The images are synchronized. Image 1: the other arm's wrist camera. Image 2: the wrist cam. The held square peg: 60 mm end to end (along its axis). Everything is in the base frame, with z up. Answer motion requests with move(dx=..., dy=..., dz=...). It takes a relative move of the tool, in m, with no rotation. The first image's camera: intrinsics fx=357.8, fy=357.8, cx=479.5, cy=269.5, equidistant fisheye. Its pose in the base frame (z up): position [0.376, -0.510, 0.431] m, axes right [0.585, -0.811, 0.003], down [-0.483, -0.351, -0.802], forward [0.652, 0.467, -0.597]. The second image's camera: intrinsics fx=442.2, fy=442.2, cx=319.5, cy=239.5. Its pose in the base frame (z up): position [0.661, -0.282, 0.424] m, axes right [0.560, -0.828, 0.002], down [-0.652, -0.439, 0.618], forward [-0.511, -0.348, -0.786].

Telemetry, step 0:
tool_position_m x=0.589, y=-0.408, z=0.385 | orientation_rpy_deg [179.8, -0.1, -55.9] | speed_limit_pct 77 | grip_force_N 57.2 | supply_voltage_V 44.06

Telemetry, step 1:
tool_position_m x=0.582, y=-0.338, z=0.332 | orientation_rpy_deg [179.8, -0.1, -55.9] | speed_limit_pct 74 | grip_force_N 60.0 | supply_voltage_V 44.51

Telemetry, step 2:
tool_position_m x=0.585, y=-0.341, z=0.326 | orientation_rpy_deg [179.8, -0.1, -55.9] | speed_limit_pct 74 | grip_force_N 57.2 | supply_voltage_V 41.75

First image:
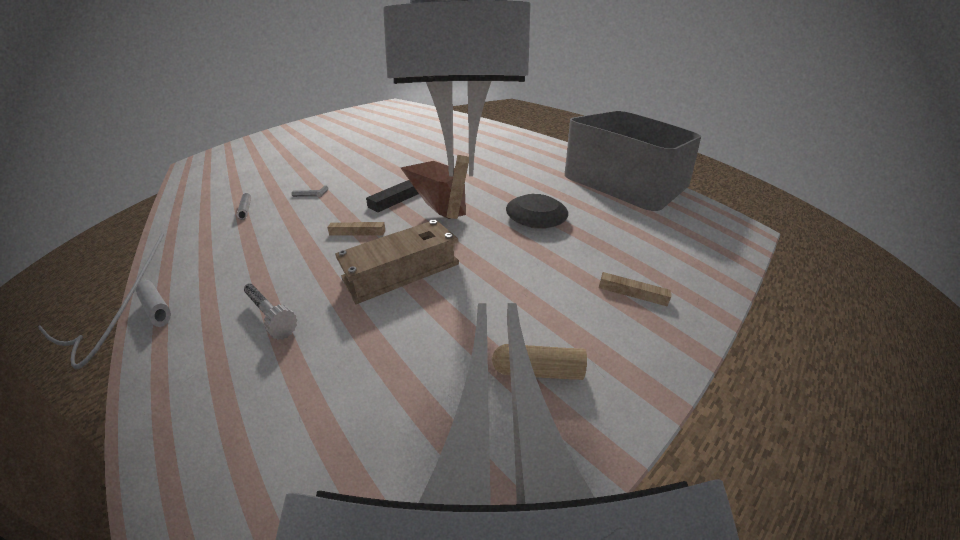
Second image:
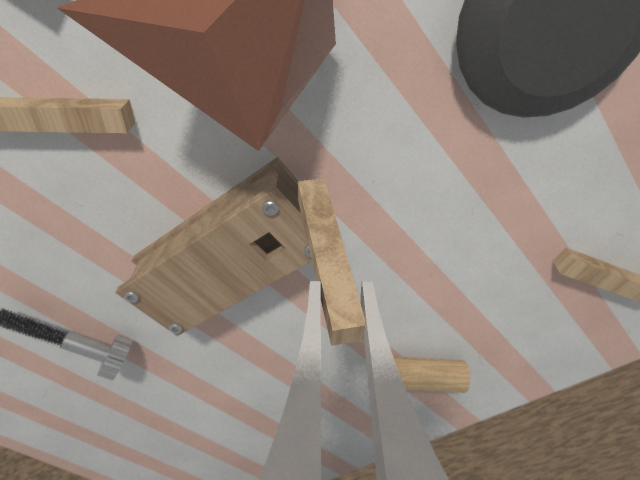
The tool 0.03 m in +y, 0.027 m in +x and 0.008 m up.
move(dx=0.027, dy=0.030, dz=0.008)

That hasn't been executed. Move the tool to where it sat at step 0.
move(dx=0.004, dy=-0.067, dz=0.059)
